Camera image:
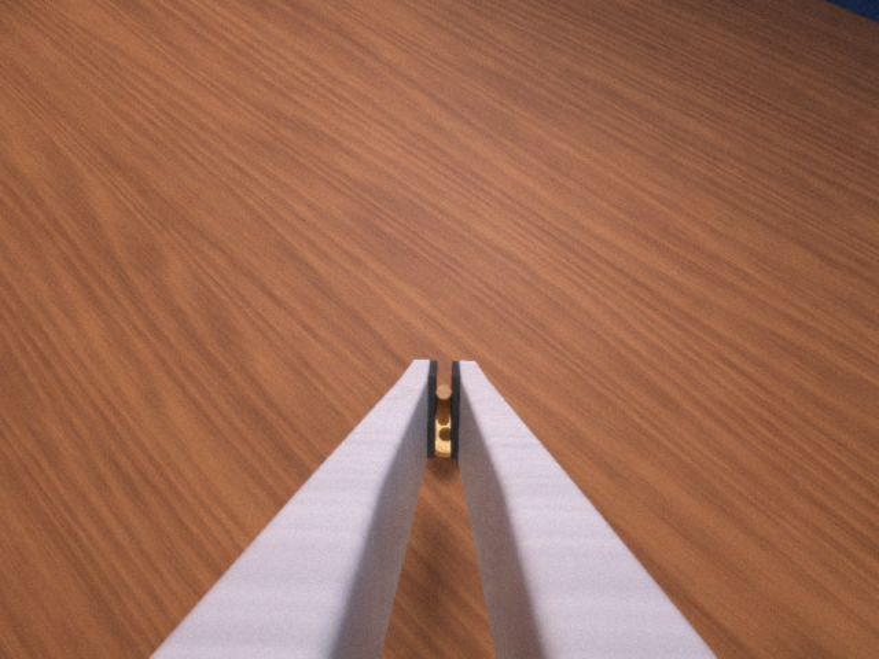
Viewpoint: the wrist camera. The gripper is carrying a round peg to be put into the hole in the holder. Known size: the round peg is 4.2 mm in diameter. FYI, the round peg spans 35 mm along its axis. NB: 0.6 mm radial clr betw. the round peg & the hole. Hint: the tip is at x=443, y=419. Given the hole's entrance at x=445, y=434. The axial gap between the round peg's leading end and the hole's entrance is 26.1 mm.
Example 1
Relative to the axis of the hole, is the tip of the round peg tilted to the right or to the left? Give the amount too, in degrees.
0°

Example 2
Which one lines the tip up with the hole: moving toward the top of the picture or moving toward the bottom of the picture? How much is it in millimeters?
0.2 mm down

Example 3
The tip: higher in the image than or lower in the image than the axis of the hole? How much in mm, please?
0.2 mm higher

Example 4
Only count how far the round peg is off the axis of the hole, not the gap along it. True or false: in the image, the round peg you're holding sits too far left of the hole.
True

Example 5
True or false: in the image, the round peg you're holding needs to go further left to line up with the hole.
False

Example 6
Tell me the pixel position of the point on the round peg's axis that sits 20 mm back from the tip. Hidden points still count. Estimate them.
x=443, y=405

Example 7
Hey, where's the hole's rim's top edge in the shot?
x=445, y=427

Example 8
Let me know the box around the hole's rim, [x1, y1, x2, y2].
[438, 427, 452, 441]

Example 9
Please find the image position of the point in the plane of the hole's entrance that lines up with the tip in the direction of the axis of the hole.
x=442, y=433

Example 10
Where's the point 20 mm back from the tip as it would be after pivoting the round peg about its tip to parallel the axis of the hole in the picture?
x=443, y=405
